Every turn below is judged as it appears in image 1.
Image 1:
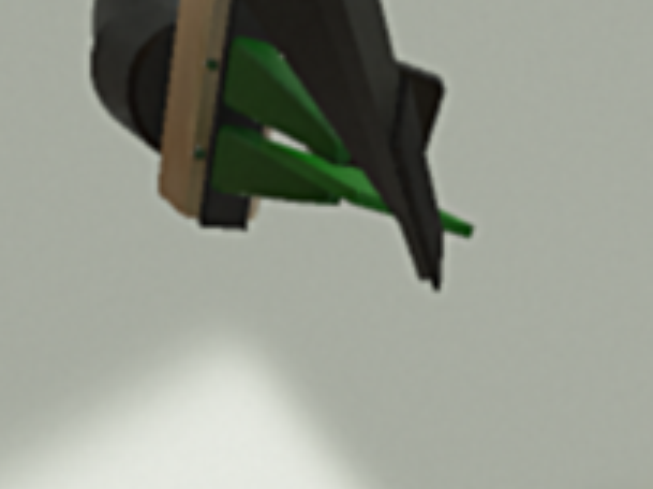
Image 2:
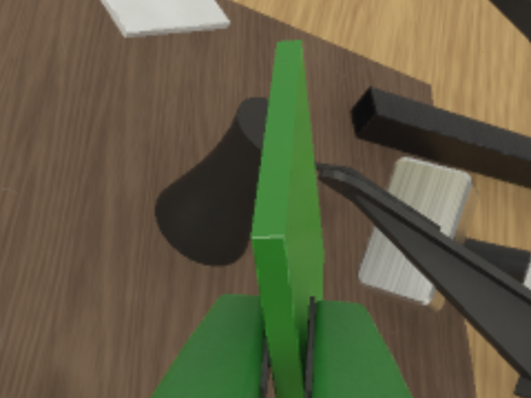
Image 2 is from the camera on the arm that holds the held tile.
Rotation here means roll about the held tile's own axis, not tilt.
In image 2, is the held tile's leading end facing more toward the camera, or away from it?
Away

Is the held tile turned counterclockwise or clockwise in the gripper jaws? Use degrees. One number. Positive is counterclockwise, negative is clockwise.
-8.6
